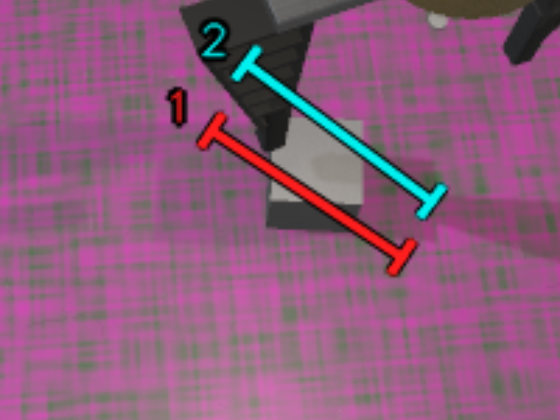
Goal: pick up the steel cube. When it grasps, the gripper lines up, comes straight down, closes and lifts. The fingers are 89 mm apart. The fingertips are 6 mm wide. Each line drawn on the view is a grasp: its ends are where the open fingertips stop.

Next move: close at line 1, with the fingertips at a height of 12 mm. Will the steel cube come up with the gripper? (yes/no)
yes
